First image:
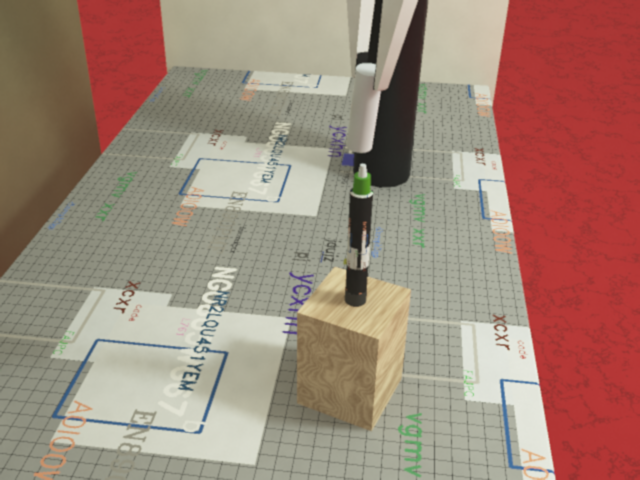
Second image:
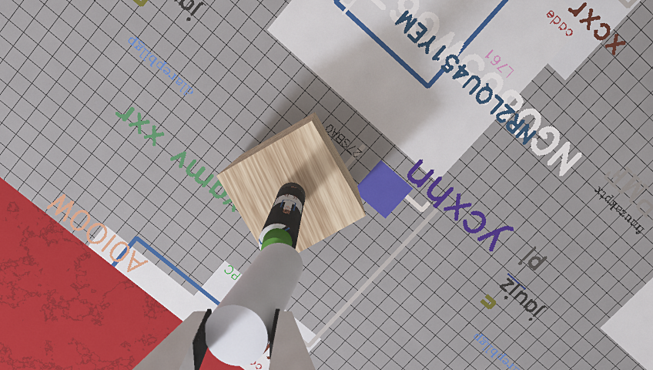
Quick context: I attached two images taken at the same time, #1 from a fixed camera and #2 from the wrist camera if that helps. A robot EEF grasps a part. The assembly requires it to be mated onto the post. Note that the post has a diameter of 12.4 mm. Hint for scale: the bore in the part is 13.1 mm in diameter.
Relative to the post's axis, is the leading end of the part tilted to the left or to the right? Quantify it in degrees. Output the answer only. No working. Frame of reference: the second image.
right, 7 degrees

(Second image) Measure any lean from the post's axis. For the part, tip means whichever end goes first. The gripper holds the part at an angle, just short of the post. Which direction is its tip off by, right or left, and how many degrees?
Right, 7 degrees

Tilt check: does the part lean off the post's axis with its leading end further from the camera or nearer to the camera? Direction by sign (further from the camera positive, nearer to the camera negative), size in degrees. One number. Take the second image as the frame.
-2

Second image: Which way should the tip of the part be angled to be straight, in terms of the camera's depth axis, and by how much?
Away from the camera, 2°

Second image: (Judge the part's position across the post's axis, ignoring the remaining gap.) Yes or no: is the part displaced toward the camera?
Yes
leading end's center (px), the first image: (358, 145)
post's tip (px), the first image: (363, 165)
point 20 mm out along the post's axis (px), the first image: (364, 137)
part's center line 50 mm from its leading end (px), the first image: (368, 77)
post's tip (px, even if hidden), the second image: (272, 257)
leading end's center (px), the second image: (279, 265)
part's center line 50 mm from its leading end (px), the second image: (241, 327)
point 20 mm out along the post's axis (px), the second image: (267, 276)
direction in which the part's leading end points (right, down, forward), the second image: [0.13, -0.19, 0.97]
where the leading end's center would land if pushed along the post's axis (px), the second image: (282, 254)
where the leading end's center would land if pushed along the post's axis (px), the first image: (357, 163)

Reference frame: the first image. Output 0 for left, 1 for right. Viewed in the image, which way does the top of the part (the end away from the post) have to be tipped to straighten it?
0

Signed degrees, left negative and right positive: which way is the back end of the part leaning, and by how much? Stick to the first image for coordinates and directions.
+5°

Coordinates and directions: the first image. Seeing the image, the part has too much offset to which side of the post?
The left
